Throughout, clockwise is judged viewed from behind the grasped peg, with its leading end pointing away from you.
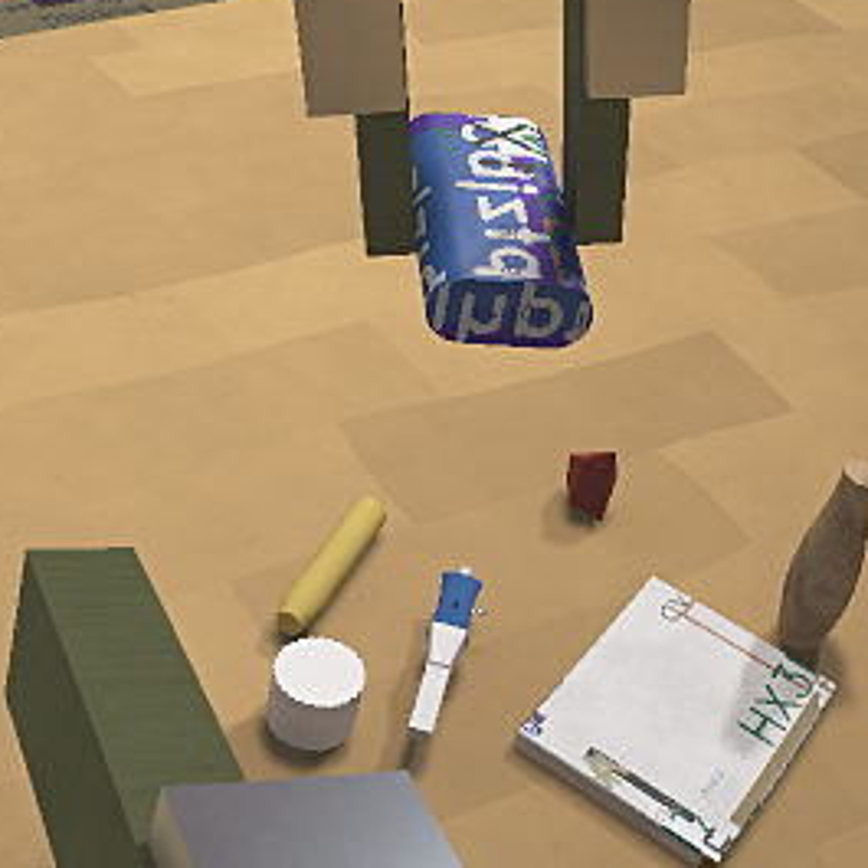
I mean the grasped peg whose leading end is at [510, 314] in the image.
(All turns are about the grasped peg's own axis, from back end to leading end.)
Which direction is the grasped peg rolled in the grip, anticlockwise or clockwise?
Anticlockwise
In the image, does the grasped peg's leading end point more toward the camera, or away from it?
Toward
